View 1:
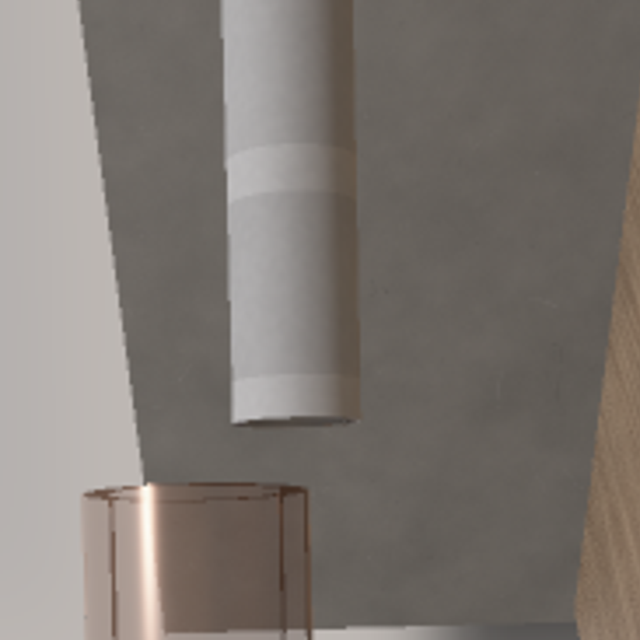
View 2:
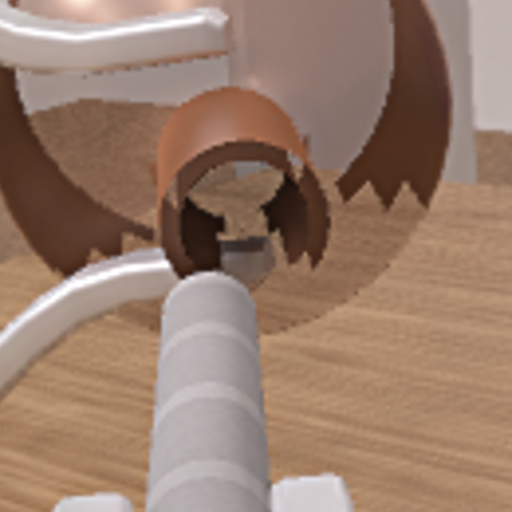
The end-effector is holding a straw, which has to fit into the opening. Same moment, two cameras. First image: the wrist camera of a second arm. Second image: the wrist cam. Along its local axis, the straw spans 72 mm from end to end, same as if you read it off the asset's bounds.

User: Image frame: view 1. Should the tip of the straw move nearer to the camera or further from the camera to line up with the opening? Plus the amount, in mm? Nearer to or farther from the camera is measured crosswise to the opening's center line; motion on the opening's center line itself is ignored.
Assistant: further, 5 mm
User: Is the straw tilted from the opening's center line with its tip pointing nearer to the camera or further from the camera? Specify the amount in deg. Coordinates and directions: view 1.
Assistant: further, 2 deg
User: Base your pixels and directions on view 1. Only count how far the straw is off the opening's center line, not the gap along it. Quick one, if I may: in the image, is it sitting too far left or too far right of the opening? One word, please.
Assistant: right
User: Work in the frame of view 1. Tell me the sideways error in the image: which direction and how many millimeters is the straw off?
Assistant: Right, 8 mm
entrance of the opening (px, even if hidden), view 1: (195, 492)
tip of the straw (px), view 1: (297, 422)
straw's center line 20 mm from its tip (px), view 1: (290, 152)
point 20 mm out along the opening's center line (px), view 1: (189, 238)
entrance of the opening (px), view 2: (244, 224)
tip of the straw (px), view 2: (209, 317)
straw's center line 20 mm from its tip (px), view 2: (209, 385)
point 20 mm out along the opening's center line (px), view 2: (257, 279)
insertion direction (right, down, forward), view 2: [-0.08, -0.26, 0.96]
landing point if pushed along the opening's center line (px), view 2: (207, 303)
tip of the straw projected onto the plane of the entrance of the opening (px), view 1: (298, 485)
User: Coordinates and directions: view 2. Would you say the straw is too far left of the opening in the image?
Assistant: Yes
